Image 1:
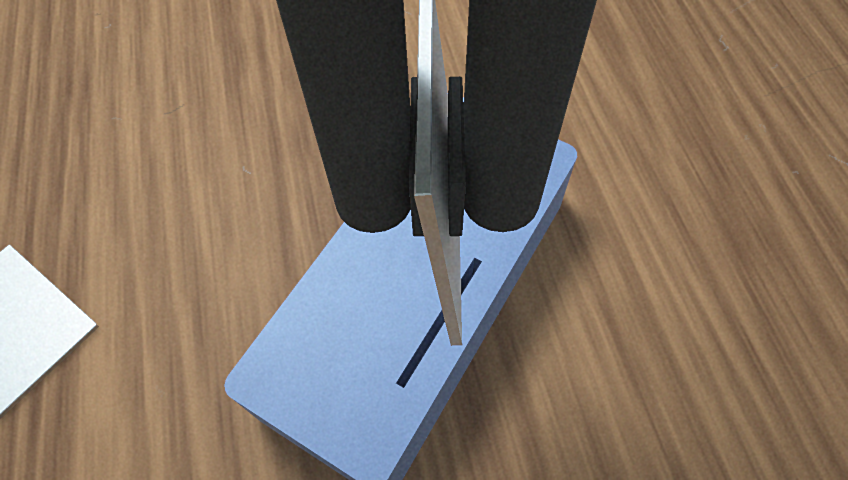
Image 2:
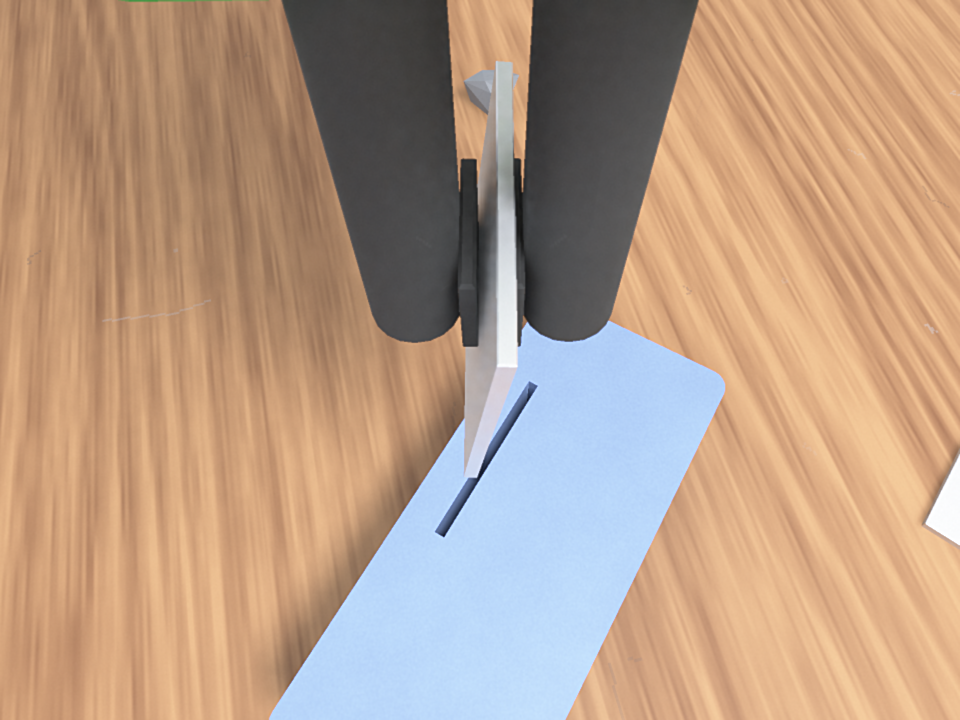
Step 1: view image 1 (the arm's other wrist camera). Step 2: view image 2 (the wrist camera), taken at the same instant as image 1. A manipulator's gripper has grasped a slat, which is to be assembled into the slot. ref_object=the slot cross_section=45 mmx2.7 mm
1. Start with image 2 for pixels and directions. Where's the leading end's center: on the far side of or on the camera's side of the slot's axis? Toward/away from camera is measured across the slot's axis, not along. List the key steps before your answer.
Image 2: leading end at (471, 360), slot at (488, 455)
Image 1: leading end at (454, 251), slot at (441, 319)
Let g be the gap along the axis, d the offset away from image 2's camera, and s the offset to the right in image 2
s ≈ -2.9 mm
In image 2 it looks 17.7 mm out along the axis: 0.34 g + 0.94 d + 0.02 s = 17.7
In image 1 it looks 14.9 mm out along the axis: 0.36 g - 0.93 d - 0.05 s = 14.9
Solving: g = 46.4 mm, d = 2.1 mm
So: Far side

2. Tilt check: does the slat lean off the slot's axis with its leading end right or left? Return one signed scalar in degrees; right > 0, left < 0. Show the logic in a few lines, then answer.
Leading end at (471, 360)
50 mm back along its center line: (505, 201)
If it were straight, that would be at (460, 176)
The difference has a component of 43.3 px right
At about 8.03 px/mm, that's 43.3 / 8.03 = 5.4 mm
Its upper end leans asin(5.4 / 50) = 6° that way, so its leading end points left
So: -6

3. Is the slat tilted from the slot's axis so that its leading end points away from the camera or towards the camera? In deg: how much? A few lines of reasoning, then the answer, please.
If it were straight, the slat would be seen about 28° from end-on
It's seen about 24° from end-on
Its upper end leans 28 - 24 = 4° towards the camera, so its leading end points away from the camera
So: 4° away

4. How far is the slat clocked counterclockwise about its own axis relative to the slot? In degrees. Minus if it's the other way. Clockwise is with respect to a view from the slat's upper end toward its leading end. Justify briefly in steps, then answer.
Across its leading end, its midline runs from (465, 360) to (477, 360)
Matched to the slot, that would run from (466, 357) to (476, 363)
So it's rolled about 31° counterclockwise
So: 31

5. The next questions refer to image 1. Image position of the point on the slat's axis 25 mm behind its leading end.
(442, 181)

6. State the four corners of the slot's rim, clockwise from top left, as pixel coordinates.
(474, 257), (482, 261), (403, 388), (395, 383)

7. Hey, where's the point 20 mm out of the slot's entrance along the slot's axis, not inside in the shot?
(441, 291)

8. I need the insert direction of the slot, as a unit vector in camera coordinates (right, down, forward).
[0.02, 0.46, 0.89]

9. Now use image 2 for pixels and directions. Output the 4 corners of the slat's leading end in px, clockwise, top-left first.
(466, 257), (478, 257), (476, 477), (463, 477)

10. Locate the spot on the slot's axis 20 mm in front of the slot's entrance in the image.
(488, 423)

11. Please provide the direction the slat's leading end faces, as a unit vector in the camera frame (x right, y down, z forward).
[-0.09, 0.39, 0.92]

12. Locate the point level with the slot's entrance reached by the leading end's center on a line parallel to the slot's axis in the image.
(476, 448)

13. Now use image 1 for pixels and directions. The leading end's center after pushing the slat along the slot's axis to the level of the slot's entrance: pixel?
(451, 325)
